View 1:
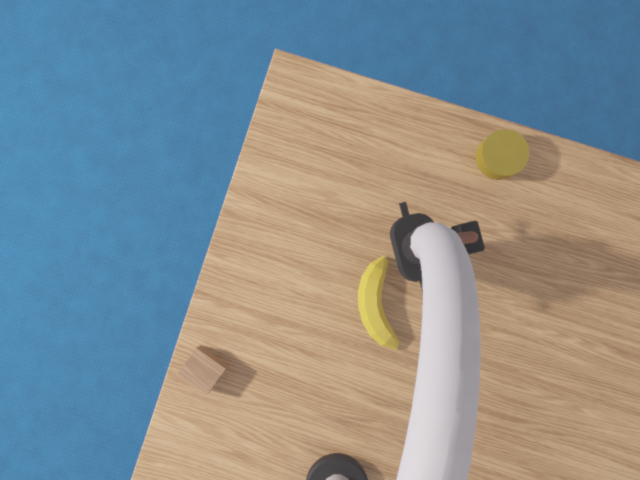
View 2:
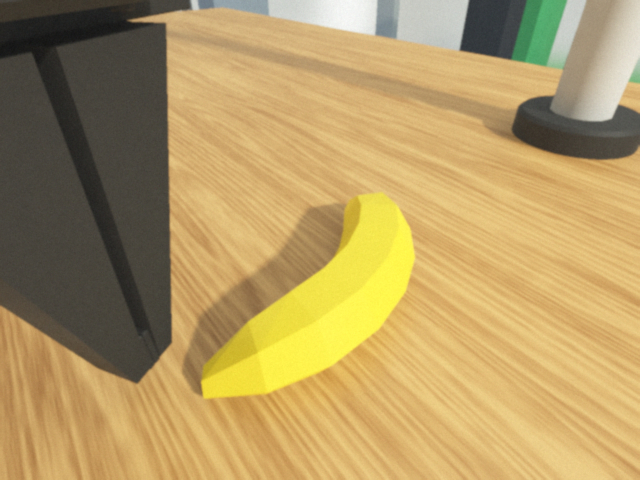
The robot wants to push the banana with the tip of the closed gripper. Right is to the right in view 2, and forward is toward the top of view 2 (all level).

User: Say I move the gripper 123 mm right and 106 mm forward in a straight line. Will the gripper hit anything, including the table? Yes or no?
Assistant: Yes
